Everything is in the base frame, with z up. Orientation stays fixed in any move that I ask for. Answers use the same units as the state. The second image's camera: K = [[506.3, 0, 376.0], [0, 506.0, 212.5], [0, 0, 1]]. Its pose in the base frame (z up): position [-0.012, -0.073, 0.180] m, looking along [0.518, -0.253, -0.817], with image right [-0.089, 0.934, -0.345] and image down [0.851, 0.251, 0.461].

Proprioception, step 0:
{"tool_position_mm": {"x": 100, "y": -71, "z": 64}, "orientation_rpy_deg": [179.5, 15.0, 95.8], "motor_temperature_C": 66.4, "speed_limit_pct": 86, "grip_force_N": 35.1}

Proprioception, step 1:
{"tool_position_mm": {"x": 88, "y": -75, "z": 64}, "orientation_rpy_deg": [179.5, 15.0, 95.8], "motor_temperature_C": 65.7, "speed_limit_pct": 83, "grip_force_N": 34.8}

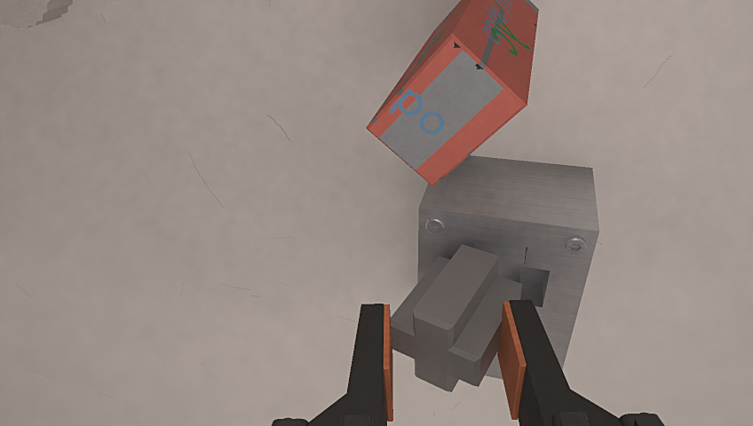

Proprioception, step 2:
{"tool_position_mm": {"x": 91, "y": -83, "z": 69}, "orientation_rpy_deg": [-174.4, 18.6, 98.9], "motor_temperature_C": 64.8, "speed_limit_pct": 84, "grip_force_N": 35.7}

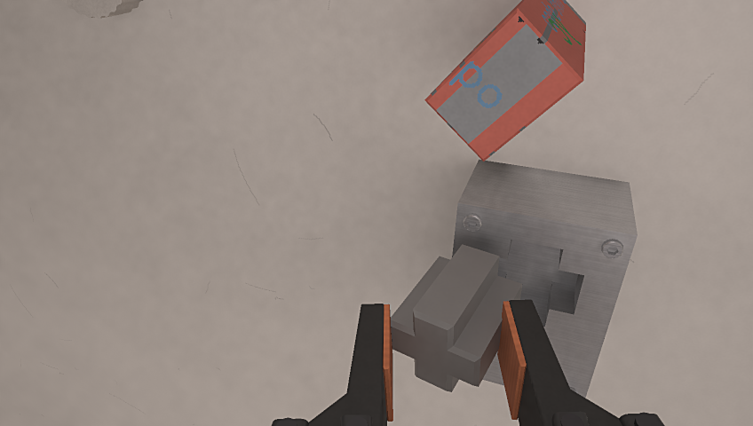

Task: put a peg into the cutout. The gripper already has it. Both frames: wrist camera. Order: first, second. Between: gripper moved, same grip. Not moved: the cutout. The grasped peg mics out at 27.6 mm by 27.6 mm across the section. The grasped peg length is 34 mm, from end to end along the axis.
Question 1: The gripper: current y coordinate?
-83
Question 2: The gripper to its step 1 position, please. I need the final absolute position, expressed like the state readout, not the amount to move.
{"x": 88, "y": -75, "z": 64}
